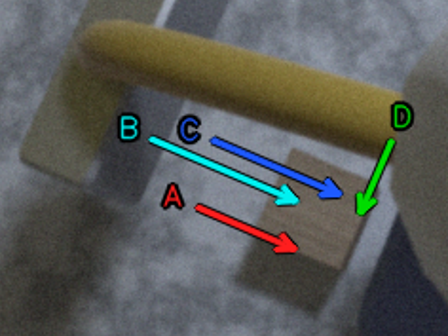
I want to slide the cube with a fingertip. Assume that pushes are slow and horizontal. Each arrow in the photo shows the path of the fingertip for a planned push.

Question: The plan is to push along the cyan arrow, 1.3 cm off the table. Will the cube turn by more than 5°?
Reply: No.
